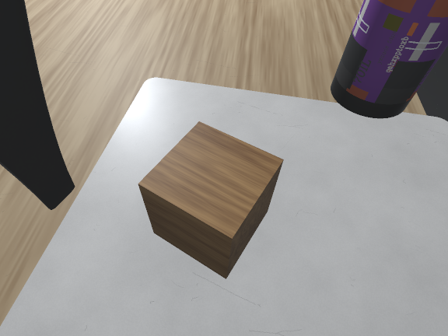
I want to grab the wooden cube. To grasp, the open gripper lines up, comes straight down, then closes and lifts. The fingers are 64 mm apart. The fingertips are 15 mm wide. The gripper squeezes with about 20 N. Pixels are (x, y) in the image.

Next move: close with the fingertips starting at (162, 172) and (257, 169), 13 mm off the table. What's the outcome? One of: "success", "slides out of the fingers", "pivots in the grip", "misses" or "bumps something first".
slides out of the fingers
